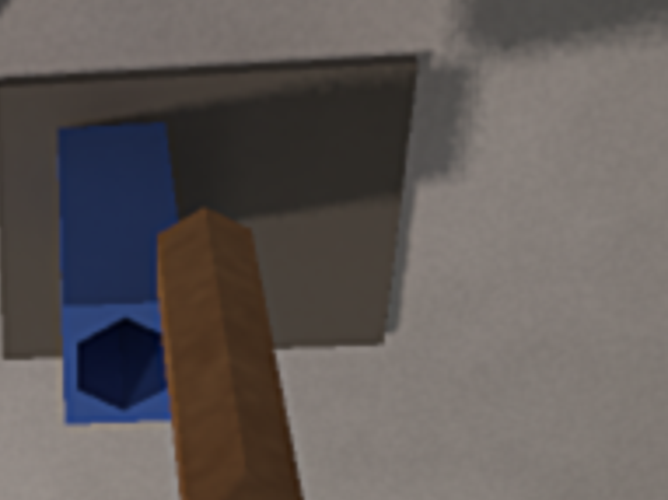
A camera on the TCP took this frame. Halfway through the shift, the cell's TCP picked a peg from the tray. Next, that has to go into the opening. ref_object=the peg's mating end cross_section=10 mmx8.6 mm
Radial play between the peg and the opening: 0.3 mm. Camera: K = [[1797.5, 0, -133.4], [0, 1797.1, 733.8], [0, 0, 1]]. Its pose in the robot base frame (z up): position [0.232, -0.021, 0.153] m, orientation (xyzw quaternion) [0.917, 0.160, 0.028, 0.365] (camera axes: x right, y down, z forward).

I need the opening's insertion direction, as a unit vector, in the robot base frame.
[0.00, 0.00, -1.00]
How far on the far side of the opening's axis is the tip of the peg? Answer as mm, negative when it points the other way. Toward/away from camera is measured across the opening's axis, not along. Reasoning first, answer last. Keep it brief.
Tip at (203, 255), opening at (124, 364)
Gap along the axis ≈ 0.1 mm
Pushed straight in, it lands at (203, 254)
Its miss has a component of 97.7 px closer to the camera
Scale that way ≈ 9.2 px/mm
Offset = 97.7 / 9.2 = 10.6 mm
Final answer: -10.6
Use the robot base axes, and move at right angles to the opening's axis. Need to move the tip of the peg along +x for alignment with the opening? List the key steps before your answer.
Move right ≈ -8.5 mm, along [0.87, 0.50, 0.00]
Move farther from the camera ≈ 10.6 mm, along [0.50, -0.87, 0.00]
x: -8.5 × 0.87 + 10.6 × 0.5 = -2.1 mm
Final answer: no
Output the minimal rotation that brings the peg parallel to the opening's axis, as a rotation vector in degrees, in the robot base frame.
[0, 0, 0]
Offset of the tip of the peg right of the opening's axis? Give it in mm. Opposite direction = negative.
8.5
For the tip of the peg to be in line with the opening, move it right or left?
left
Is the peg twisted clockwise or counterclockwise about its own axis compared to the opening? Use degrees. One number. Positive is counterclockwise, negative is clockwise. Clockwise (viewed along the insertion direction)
1
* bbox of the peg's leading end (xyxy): [156, 208, 251, 300]
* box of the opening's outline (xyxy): [77, 319, 172, 408]
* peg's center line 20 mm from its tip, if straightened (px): (220, 367)
